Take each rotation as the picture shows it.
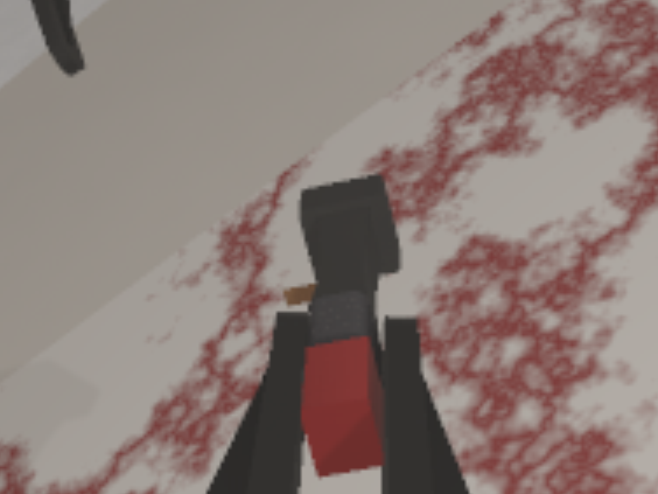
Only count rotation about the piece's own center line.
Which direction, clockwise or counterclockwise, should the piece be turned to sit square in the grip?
Clockwise

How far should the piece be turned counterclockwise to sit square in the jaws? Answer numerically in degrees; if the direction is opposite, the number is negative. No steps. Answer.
-15

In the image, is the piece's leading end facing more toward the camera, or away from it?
Away
